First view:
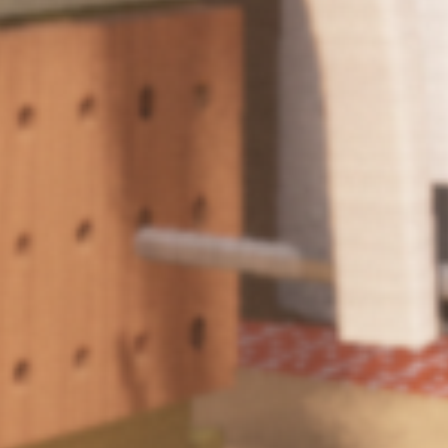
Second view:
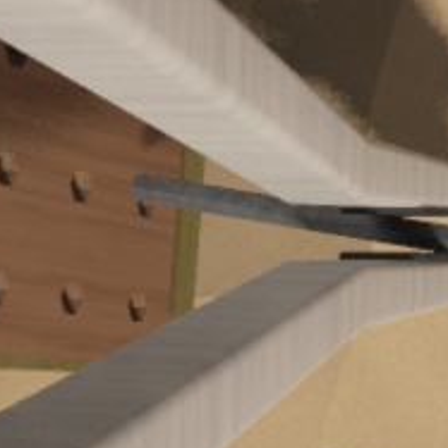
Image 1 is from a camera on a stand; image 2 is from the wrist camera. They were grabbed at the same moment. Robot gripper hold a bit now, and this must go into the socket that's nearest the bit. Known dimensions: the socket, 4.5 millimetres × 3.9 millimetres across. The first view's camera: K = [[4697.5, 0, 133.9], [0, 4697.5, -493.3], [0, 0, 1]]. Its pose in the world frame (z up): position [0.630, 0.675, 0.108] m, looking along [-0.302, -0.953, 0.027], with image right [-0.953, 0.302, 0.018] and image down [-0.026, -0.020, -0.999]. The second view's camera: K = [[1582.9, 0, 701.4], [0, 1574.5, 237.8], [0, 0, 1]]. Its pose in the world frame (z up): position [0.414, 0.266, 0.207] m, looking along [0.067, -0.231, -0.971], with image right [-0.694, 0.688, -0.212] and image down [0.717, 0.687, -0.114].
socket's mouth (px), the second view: (81, 186)
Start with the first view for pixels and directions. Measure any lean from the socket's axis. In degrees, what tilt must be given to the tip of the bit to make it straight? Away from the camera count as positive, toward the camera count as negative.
-8.0°
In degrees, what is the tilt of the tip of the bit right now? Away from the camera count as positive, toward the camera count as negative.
+8.0°
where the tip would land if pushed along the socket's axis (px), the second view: (82, 186)
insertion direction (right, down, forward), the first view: [-0.87, 0.00, 0.50]
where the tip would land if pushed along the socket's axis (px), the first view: (85, 238)
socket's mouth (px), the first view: (85, 236)
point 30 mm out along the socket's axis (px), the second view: (312, 189)
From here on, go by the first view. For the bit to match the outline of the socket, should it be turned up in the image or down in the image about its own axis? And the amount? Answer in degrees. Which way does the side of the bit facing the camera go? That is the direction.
Unclear from this view: somewhere between 24.0° up and 5.0° down. A closer look or another angle would help.
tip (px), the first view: (142, 244)
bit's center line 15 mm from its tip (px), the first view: (250, 257)
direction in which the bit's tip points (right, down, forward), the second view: [-0.96, -0.16, 0.22]
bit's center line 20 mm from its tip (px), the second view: (289, 212)
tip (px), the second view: (137, 186)
